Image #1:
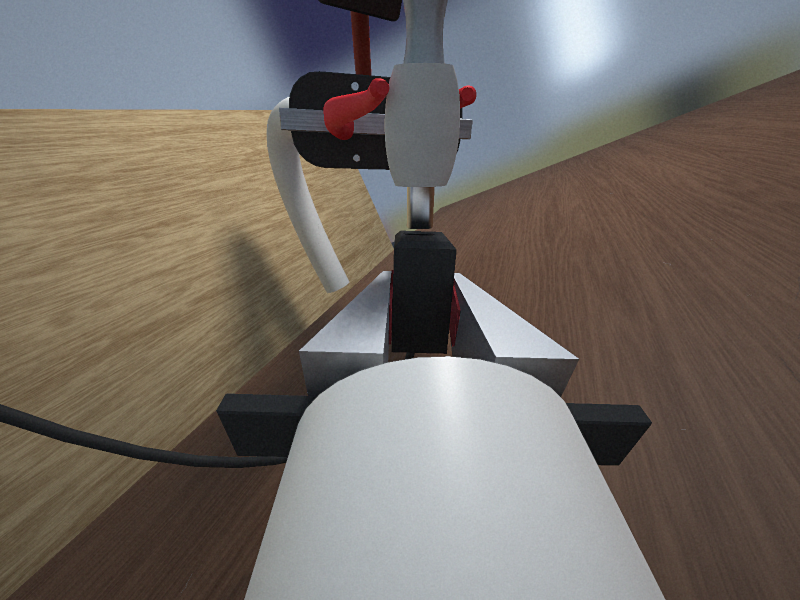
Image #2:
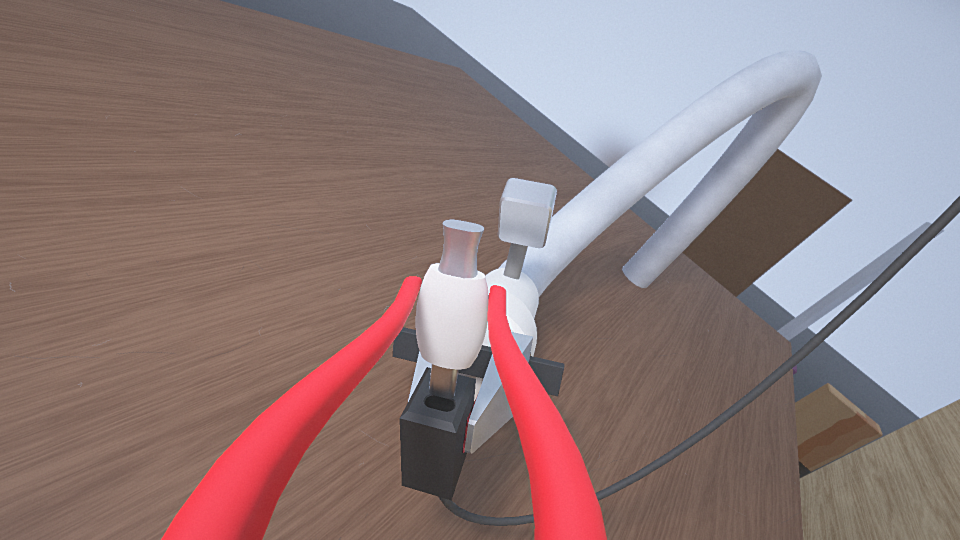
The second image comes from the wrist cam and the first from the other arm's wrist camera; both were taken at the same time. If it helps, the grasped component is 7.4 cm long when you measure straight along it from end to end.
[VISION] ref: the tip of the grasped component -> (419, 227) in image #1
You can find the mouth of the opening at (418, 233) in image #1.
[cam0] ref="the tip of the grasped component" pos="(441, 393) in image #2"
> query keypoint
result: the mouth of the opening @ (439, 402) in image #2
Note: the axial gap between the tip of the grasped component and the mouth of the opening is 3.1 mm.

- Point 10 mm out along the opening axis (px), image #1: (420, 210)
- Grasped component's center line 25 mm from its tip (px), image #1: (421, 164)
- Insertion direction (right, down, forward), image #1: [-0.03, 0.94, 0.35]
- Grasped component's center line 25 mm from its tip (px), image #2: (448, 343)
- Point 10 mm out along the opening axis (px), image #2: (440, 385)
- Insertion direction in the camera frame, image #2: [-0.07, 0.86, 0.50]
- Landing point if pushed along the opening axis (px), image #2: (441, 398)
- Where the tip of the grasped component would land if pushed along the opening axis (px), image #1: (419, 234)
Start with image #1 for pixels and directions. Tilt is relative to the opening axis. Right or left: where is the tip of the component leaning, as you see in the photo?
right
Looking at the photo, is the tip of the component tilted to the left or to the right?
To the right.
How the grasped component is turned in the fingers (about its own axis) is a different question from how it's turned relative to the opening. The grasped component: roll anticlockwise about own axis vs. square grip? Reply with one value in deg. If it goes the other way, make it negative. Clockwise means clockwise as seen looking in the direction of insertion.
-8
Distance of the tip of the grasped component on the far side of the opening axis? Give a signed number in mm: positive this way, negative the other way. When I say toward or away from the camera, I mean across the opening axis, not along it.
-2.4
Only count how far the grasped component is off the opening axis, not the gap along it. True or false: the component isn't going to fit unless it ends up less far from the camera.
False
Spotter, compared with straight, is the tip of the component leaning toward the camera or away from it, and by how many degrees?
Away from the camera, 7°
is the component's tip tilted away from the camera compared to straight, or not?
yes
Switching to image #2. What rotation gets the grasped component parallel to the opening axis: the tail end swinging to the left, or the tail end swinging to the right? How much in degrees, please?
4° left
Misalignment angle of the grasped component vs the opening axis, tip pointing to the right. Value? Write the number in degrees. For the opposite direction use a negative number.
-4
